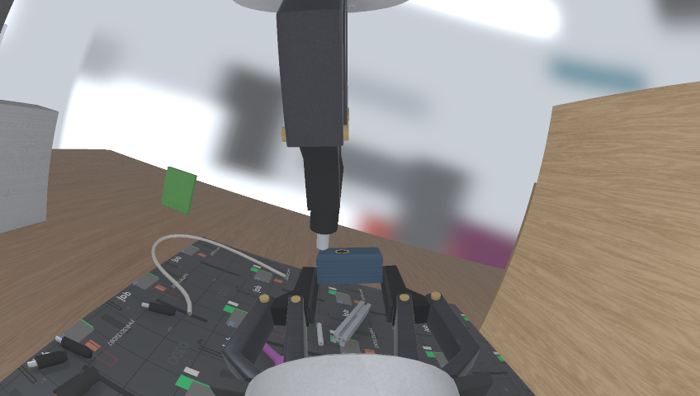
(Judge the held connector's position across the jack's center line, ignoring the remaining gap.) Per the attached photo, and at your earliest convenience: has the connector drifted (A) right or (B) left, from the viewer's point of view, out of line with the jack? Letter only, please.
B
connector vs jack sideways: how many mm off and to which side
9.9 mm, left
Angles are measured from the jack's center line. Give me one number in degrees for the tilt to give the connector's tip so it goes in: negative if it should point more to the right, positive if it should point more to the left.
-5.6°
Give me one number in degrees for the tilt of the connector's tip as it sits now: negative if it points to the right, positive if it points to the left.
+5.6°
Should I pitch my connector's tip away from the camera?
No.
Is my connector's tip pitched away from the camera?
Yes.
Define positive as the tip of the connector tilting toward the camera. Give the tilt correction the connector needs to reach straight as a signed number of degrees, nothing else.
20.1
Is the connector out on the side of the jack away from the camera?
No
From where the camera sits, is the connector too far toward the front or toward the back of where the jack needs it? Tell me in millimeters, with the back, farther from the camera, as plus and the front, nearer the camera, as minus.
-23.7 mm
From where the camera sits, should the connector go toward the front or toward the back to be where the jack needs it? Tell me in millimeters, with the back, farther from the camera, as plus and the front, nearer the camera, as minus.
+23.7 mm
